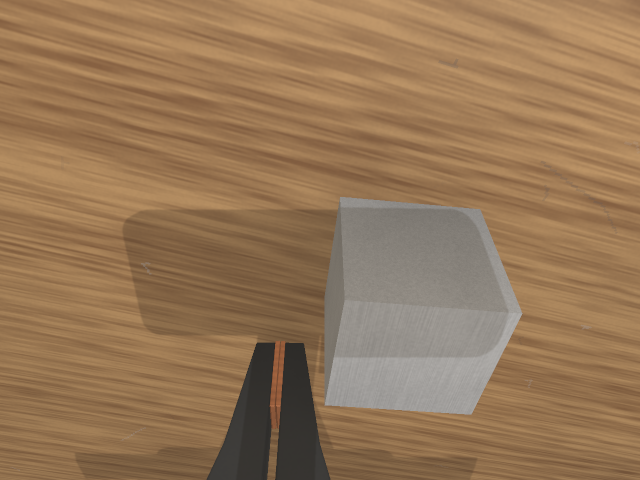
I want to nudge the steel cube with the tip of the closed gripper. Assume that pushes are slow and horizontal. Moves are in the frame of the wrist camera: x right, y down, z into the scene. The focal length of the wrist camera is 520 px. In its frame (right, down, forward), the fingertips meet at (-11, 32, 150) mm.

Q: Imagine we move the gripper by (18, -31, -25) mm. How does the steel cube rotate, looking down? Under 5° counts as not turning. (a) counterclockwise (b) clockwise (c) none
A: b

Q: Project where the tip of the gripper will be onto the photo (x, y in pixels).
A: (347, 246)
